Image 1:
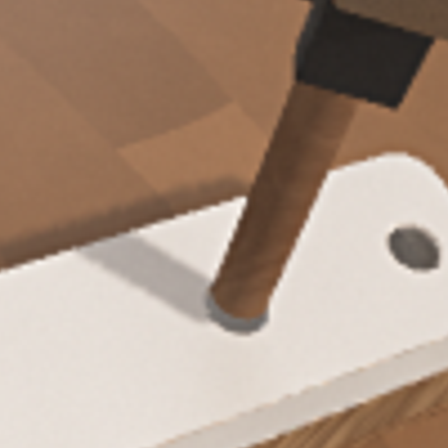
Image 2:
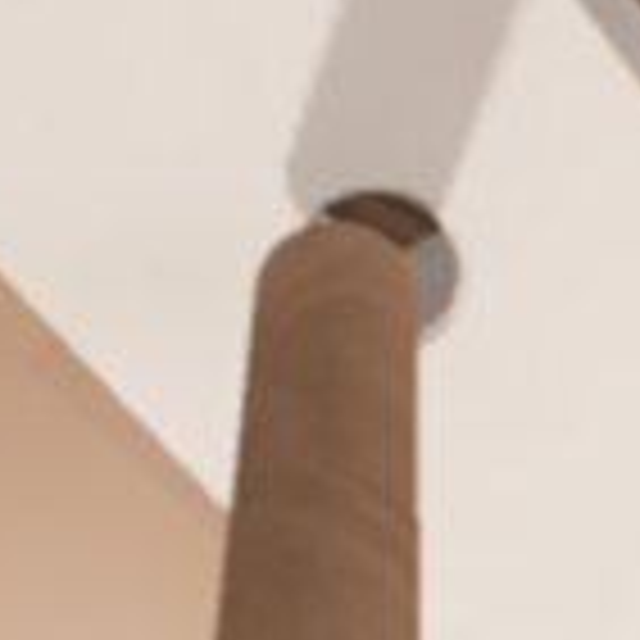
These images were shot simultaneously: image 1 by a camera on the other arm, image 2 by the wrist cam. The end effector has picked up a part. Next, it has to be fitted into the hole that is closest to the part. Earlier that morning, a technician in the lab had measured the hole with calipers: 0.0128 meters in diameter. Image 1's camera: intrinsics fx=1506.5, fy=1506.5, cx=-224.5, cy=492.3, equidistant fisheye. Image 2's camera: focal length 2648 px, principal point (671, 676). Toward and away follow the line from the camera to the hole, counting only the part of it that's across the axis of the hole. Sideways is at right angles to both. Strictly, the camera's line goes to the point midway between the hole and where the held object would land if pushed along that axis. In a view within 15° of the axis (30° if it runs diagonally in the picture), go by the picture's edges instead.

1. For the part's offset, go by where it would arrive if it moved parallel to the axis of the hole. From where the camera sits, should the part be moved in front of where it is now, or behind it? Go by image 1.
behind
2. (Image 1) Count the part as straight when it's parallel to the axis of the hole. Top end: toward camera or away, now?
away
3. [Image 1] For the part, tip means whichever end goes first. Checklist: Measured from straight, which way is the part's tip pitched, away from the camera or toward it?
The tip is pitched 3° toward the camera.
